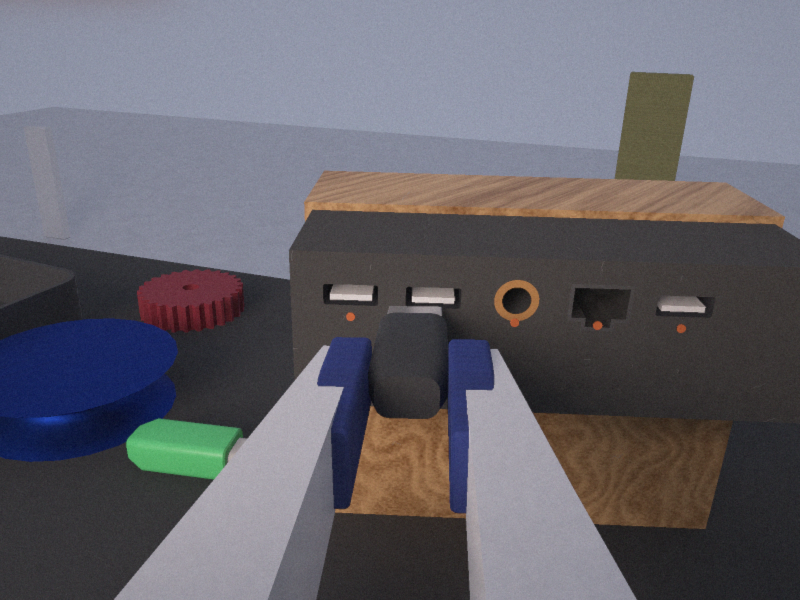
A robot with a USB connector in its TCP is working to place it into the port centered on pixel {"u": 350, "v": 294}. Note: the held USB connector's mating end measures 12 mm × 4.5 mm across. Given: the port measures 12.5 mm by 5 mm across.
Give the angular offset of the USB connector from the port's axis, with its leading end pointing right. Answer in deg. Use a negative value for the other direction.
+2
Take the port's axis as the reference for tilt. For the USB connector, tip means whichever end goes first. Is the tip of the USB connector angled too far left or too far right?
Too far right
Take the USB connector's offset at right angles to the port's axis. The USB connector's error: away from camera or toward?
Away from the camera.
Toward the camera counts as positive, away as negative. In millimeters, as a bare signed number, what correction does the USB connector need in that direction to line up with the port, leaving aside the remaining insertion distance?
2.5
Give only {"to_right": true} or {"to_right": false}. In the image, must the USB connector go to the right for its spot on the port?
{"to_right": false}
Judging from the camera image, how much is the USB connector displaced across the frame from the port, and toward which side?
15.2 mm toward the right
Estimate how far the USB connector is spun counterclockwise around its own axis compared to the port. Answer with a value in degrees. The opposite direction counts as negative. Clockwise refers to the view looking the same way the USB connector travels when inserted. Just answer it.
+2
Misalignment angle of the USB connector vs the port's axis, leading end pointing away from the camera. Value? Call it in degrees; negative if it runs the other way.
+4
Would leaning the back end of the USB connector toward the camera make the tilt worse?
Yes
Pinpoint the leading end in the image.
[415, 315]
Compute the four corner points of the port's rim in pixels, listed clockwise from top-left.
[322, 283], [378, 285], [378, 306], [323, 304]
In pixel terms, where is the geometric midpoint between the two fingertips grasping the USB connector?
[410, 370]
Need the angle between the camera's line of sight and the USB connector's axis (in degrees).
20 degrees
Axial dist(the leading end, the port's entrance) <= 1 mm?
yes
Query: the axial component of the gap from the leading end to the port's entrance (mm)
0.4 mm
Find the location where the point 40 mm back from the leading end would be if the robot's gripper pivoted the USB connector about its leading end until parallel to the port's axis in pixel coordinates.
[411, 409]
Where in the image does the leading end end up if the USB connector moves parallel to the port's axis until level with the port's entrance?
[415, 314]
